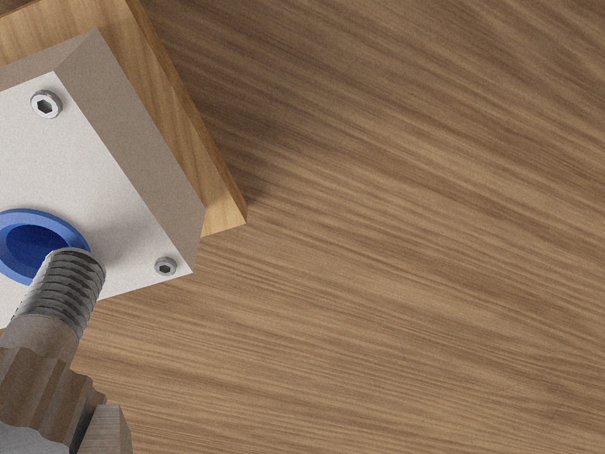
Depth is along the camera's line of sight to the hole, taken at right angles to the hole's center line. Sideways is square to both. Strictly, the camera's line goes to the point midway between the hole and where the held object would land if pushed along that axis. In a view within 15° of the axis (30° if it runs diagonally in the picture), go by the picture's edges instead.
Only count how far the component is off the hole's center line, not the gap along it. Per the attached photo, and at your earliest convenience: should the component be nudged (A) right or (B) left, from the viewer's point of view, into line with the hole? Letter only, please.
B
